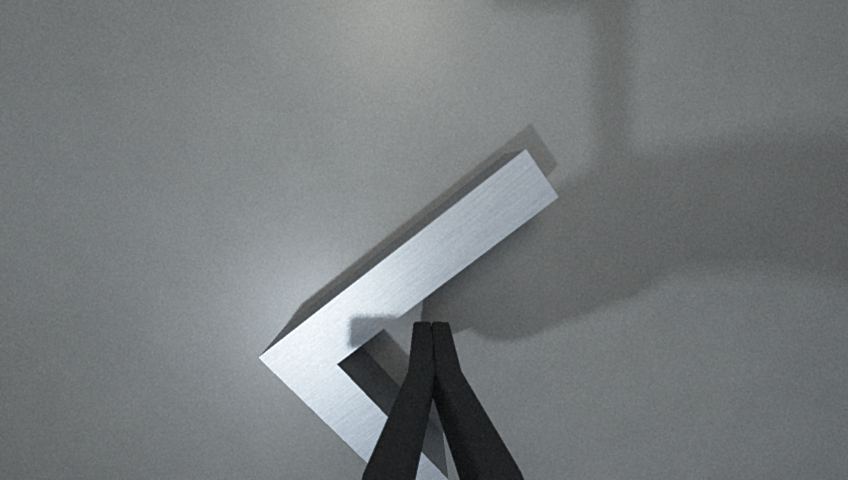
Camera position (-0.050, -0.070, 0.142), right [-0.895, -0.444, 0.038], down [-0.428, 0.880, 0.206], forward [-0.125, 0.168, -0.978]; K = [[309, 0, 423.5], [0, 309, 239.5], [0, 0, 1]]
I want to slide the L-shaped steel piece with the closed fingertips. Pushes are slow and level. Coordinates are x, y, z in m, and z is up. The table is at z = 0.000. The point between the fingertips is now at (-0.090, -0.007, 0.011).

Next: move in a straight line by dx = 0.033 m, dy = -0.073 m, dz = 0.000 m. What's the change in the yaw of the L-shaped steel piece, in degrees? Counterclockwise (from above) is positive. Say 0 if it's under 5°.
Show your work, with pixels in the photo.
The push goes from (430, 337) to (439, 160).
In the photo, it goes mostly up.
The center of mass is at (394, 327).
The push's line passes right of the center of mass.
Pushing up, right of the center of mass, turns it counterclockwise.
Answer: 25

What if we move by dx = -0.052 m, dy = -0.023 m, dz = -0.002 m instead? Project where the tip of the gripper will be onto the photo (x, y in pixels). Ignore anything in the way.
(549, 337)
